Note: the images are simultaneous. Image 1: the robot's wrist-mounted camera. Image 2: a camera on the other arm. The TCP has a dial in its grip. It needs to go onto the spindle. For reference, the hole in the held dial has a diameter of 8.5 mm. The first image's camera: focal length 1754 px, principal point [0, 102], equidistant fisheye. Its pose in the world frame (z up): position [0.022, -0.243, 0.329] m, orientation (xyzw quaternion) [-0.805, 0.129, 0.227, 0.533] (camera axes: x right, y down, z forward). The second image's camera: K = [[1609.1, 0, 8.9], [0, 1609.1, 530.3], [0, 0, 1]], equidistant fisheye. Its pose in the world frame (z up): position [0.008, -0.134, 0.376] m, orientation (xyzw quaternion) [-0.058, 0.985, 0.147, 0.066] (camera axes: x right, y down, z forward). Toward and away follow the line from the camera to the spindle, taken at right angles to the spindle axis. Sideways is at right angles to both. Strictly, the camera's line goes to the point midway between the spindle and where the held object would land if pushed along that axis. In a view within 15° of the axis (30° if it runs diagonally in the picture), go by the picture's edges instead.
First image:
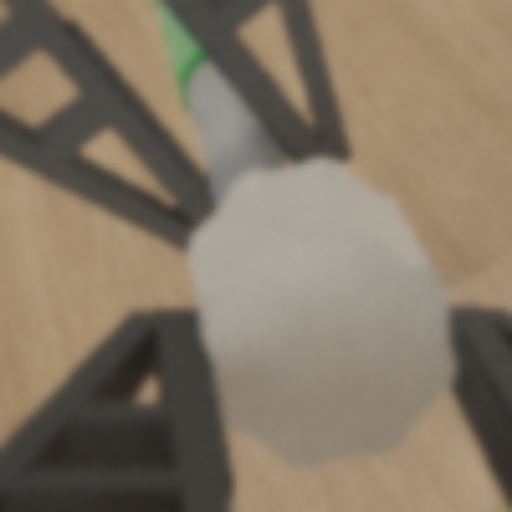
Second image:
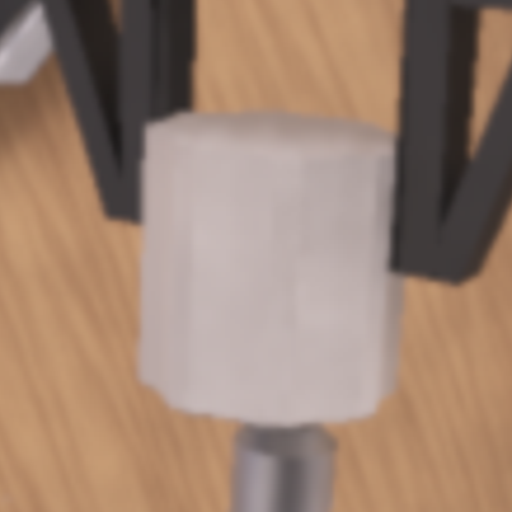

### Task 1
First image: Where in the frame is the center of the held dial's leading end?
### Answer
[300, 266]

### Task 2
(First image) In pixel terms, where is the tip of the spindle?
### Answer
[281, 267]

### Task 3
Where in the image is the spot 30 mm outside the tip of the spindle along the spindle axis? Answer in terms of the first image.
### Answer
[330, 410]

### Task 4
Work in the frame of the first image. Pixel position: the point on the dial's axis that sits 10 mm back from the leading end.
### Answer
[316, 308]

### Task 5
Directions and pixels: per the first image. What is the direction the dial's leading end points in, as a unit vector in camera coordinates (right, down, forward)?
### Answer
[0.04, -0.25, 0.97]

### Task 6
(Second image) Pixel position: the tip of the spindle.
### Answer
[286, 419]

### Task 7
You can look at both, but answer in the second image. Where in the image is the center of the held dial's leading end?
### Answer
[267, 384]

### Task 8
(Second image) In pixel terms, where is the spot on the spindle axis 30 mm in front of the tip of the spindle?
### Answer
[307, 29]

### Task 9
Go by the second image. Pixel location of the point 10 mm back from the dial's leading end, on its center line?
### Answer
[274, 257]

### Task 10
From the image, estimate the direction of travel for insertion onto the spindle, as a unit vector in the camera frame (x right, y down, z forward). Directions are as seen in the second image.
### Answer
[0.00, 0.91, 0.41]

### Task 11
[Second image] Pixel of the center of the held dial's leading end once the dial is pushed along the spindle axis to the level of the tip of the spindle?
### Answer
[265, 419]

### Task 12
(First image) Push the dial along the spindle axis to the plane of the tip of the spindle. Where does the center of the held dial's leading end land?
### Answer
[296, 255]

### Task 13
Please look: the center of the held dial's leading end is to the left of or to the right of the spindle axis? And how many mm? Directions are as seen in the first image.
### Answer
Right, 1.6 mm

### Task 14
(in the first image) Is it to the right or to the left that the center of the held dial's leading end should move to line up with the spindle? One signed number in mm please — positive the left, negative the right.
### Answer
+1.6
